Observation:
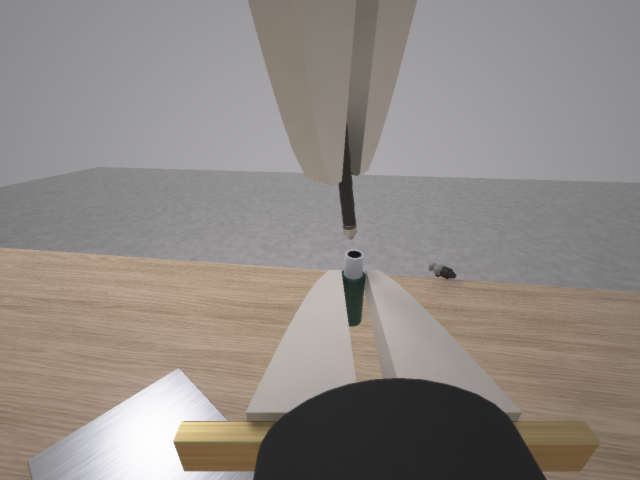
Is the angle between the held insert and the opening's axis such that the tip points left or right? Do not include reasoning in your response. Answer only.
right

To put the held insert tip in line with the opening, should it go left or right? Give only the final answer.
right

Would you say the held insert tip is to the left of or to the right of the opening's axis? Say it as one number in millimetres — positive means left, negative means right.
2

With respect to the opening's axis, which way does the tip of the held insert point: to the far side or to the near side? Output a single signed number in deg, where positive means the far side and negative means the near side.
11

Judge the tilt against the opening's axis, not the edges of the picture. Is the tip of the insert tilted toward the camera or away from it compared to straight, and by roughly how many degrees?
Away from the camera, 11°

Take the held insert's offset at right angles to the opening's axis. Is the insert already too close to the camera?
Yes

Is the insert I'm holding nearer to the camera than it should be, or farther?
It's nearer than it should be.
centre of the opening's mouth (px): (354, 254)
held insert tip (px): (350, 237)
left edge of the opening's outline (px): (347, 253)
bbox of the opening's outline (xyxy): [347, 250, 361, 258]
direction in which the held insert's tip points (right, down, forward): [0.15, 0.78, 0.61]
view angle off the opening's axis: 59°
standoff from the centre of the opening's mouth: 11 mm
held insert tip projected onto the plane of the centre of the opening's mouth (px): (349, 257)
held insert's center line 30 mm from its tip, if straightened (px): (354, 174)
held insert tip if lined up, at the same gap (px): (355, 234)
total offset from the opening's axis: 4 mm
